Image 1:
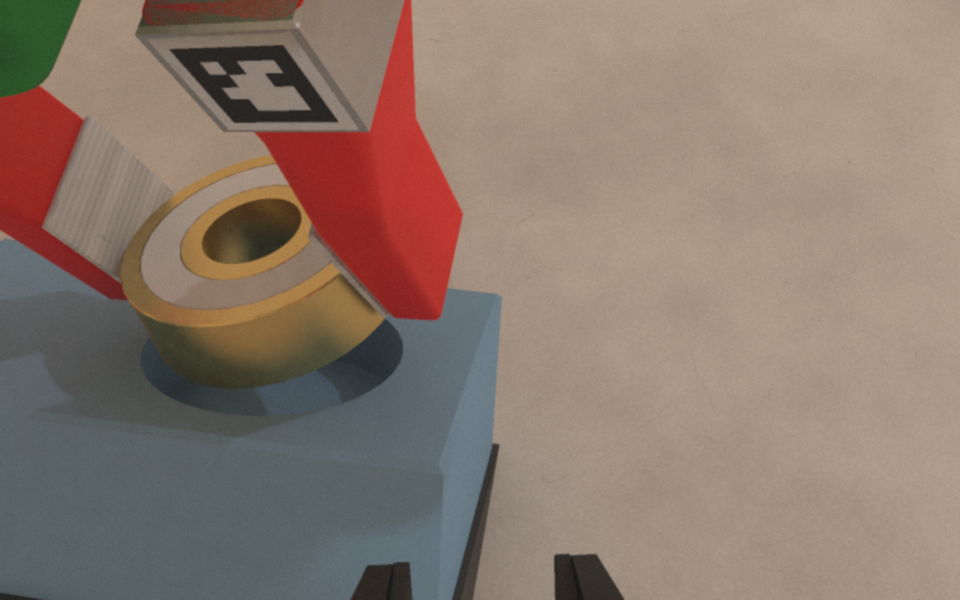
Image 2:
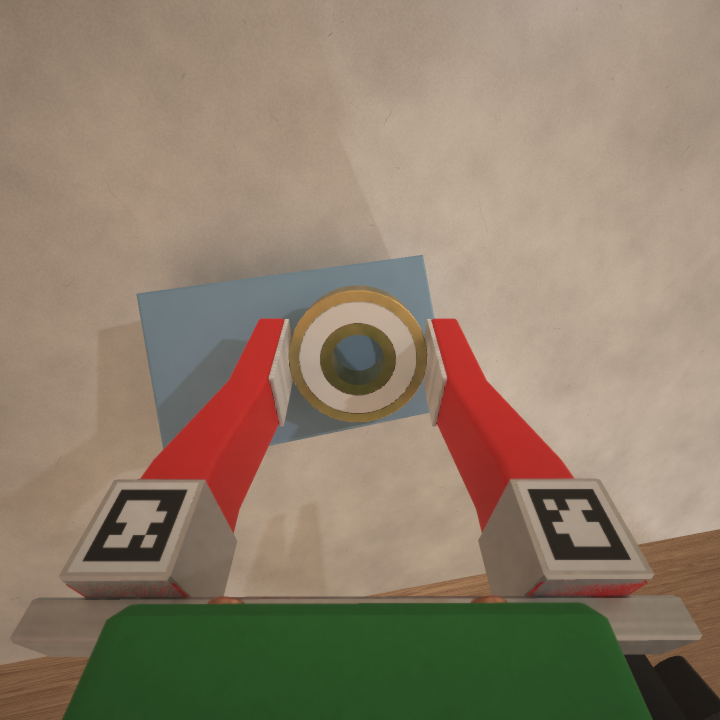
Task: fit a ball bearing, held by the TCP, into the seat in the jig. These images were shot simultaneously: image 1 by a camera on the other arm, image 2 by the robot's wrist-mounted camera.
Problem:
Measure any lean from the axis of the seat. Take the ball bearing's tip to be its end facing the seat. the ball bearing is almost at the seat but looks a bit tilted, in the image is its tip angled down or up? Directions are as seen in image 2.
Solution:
its tip is angled up.

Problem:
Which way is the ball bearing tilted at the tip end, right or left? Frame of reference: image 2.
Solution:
Right

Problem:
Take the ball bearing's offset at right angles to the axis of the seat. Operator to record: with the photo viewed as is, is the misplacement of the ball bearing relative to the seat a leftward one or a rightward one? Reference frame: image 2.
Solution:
Rightward

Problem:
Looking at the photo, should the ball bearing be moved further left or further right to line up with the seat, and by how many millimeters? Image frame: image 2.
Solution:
Further left, 1.1 mm
